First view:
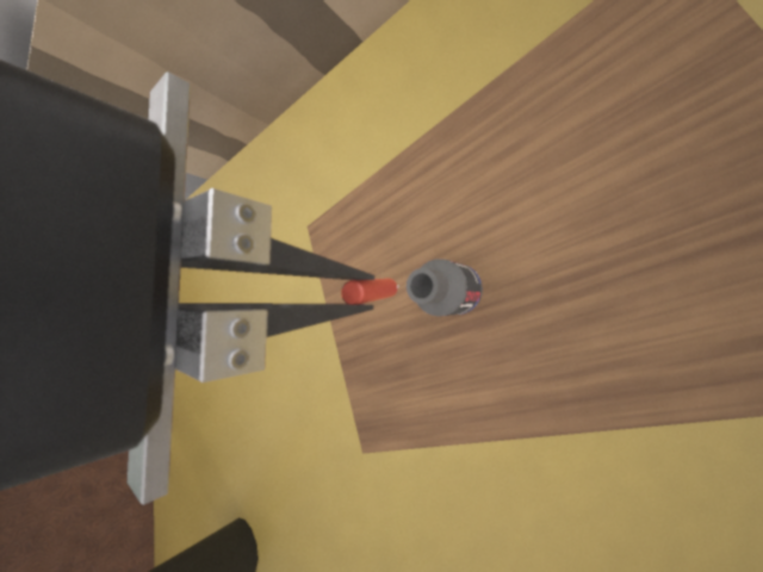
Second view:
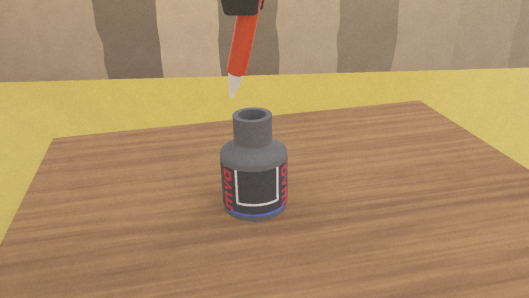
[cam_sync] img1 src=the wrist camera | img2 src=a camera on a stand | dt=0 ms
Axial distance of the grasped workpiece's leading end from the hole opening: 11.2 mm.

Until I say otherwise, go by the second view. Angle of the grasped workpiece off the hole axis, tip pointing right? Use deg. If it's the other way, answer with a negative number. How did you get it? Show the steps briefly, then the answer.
Tip at x=231, y=97
30 mm back along its center line: x=240, y=51
If it were straight, that would be at x=228, y=48
The difference has a component of 11.8 px right
At about 1.73 px/mm, that's 11.8 / 1.73 = 6.8 mm
Its rear end leans asin(6.8 / 30) = 13° that way, so its tip points left
Answer: -13

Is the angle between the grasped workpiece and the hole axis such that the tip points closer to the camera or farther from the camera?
farther
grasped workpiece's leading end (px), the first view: x=397, y=286
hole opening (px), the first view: x=421, y=285
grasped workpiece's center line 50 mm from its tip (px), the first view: x=367, y=290
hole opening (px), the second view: x=252, y=114
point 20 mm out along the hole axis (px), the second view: x=251, y=83
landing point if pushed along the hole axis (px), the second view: x=232, y=114
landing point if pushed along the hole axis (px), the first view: x=405, y=287
